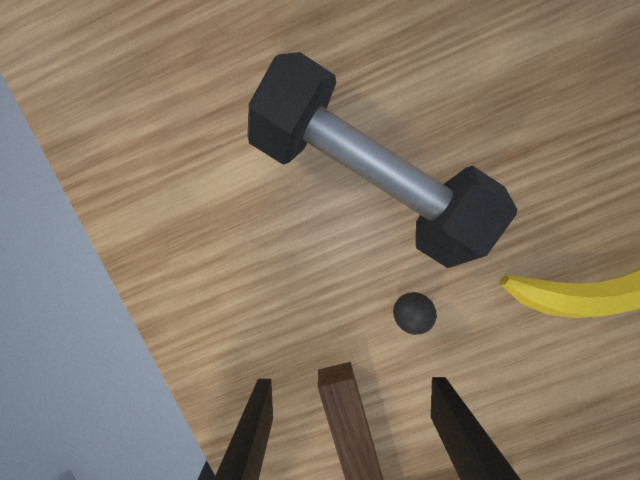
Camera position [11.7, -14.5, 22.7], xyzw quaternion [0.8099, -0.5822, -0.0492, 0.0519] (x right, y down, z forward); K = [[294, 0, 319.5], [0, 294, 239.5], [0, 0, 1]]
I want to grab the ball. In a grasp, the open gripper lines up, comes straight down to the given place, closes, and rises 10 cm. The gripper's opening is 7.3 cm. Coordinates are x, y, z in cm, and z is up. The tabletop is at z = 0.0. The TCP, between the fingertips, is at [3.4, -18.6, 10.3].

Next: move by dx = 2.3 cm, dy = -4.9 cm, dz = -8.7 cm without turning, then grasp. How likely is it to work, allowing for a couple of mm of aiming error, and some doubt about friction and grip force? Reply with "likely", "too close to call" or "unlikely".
likely

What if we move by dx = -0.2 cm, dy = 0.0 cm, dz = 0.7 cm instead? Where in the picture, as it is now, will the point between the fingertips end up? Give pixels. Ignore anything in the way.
[351, 412]

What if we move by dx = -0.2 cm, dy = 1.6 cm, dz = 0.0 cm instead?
[317, 391]
